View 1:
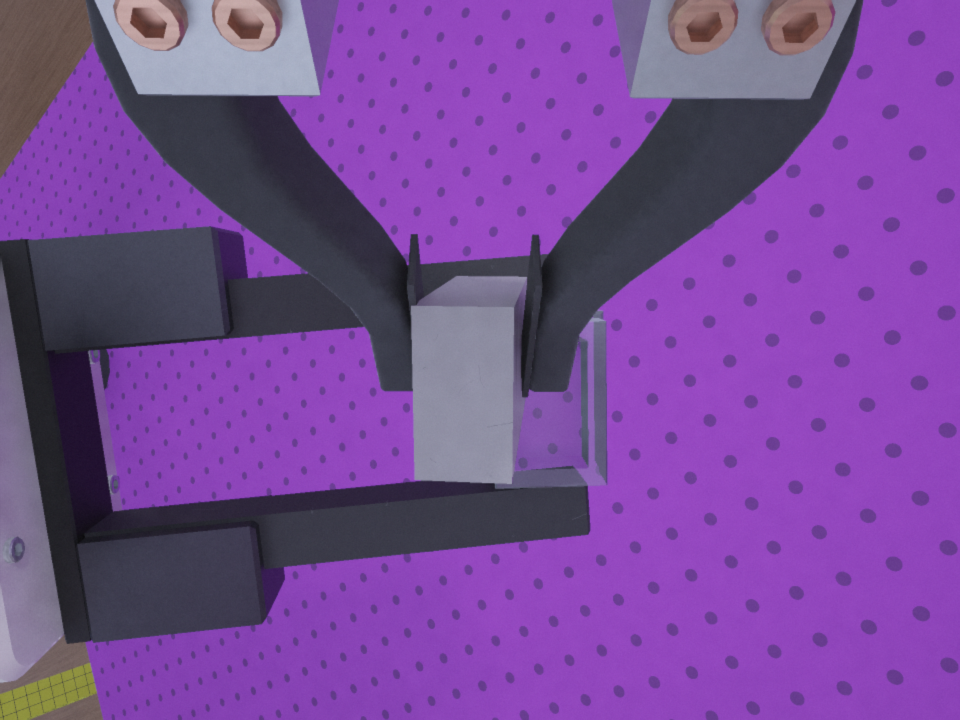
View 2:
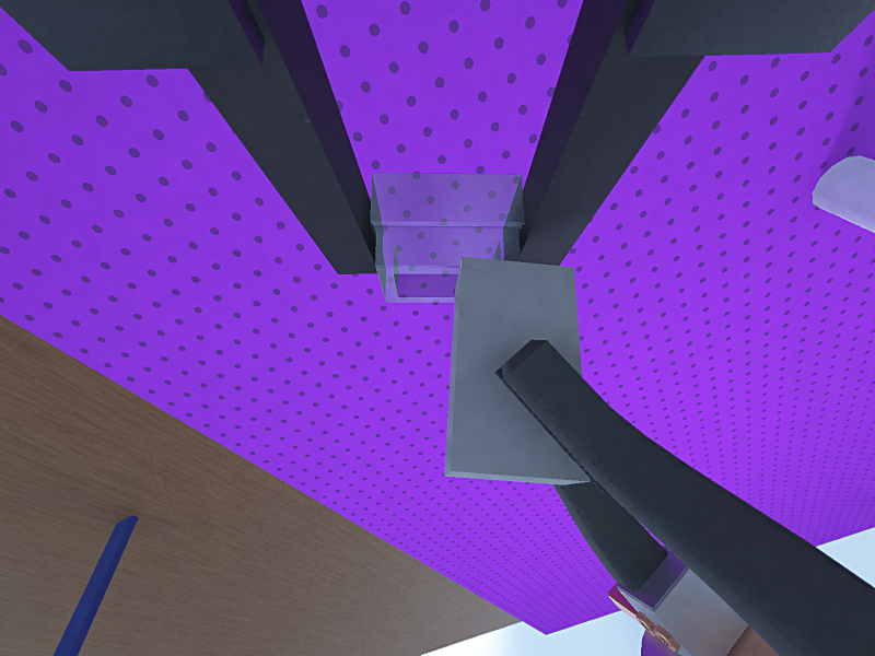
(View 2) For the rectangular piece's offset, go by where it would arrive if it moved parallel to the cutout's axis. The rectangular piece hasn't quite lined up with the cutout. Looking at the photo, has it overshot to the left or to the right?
It has overshot to the right.

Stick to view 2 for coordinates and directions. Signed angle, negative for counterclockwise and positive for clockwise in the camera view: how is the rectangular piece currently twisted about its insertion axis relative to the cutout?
2°

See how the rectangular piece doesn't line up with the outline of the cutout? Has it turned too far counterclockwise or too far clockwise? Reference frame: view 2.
clockwise

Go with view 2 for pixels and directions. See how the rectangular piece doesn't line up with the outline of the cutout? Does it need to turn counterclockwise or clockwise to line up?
counterclockwise

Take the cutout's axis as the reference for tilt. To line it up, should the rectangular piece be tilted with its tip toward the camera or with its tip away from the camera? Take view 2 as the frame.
Tilt it 7° with its tip toward the camera.

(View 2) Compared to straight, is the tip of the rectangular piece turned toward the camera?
No

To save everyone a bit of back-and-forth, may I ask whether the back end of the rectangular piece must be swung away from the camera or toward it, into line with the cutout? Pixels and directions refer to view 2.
Away

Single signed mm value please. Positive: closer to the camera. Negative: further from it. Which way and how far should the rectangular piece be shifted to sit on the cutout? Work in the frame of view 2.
-10.0

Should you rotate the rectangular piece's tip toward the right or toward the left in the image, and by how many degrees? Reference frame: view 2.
Toward the left, 4°

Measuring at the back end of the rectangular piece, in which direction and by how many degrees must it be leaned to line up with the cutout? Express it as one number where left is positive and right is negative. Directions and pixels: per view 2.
-4°
